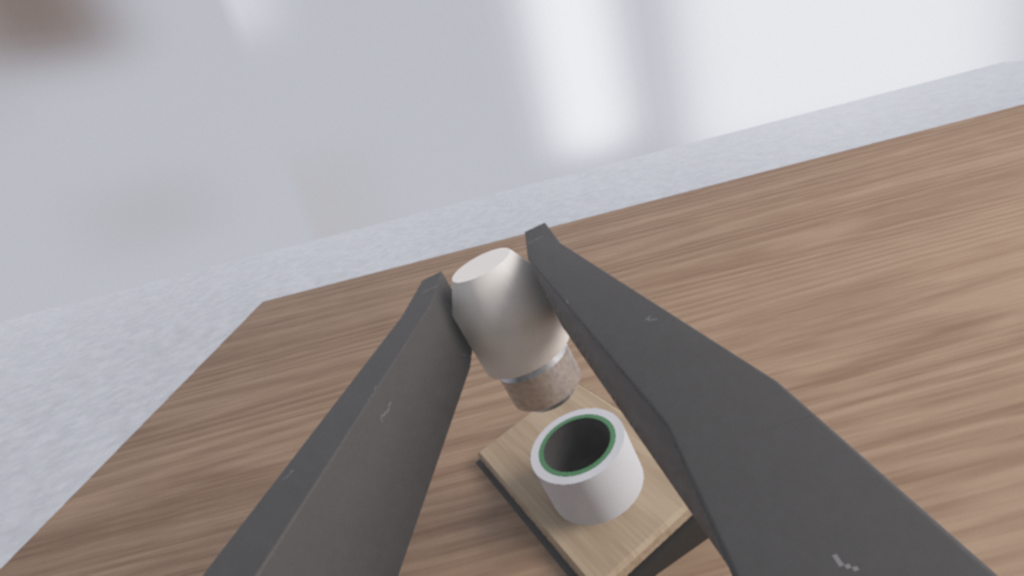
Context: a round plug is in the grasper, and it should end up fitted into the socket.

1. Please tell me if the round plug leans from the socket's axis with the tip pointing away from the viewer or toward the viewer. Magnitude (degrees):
4° toward
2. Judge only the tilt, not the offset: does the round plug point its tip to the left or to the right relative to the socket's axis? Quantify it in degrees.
1° right
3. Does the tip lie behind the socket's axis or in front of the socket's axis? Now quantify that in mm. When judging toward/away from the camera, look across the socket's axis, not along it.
0.1 mm behind
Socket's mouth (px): (576, 443)
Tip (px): (551, 394)
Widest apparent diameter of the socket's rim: 72 px
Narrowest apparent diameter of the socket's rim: 48 px
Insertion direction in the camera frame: [0.41, 0.82, 0.40]
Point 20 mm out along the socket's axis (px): (546, 385)
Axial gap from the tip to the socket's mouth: 16.9 mm
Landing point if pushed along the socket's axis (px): (576, 443)
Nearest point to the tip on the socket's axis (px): (551, 394)
